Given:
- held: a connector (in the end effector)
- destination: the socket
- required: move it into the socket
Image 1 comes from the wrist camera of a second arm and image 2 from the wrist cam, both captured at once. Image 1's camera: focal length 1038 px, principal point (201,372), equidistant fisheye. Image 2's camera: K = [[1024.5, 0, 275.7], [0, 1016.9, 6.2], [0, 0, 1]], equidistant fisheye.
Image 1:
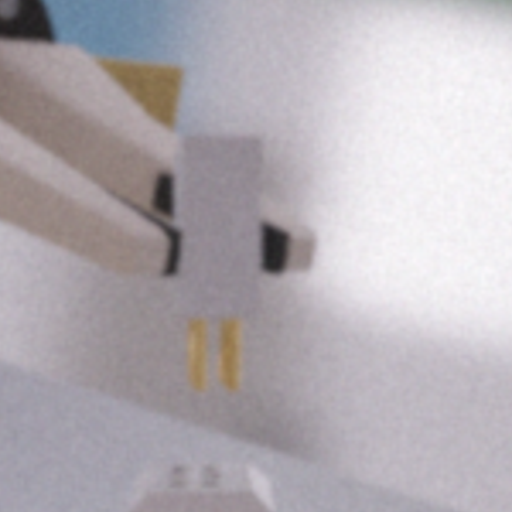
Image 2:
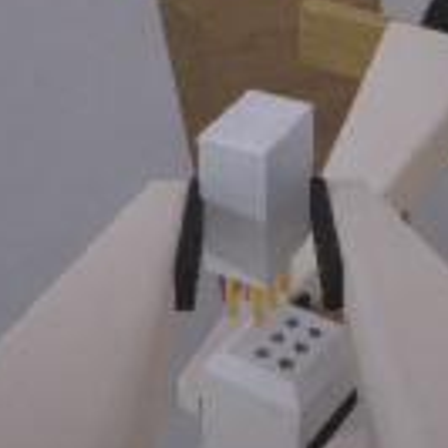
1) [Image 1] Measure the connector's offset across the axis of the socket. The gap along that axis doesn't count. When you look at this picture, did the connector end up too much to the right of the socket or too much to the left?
right
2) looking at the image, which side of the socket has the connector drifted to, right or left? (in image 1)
right
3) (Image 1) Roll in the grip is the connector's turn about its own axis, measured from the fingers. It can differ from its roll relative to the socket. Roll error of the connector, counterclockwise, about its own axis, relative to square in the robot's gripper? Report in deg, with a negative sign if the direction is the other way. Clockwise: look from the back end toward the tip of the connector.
-28
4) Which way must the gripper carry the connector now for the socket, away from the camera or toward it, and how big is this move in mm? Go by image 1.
Toward the camera, 4 mm.
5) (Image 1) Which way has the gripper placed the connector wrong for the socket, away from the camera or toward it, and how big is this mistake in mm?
Away from the camera, 4 mm.
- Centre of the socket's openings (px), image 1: (194,475)
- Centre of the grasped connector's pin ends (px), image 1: (212,384)
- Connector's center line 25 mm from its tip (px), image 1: (216,150)
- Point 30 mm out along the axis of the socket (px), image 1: (193,186)
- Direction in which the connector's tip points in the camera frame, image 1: [-0.02, 0.99, 0.14]
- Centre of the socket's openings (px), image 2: (289,341)
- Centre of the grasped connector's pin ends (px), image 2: (258,302)
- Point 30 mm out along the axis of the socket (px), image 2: (295,148)
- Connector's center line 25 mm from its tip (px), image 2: (257,127)
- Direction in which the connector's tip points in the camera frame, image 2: [0.00, 0.91, 0.41]
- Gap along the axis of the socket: 9 mm
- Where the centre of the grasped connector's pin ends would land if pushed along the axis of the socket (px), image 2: (258,354)
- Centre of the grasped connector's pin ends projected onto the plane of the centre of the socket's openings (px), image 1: (212,466)
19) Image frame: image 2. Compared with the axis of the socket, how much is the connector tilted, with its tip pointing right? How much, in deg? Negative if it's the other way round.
1
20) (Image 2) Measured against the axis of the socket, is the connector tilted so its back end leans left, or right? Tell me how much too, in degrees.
Left, 1°
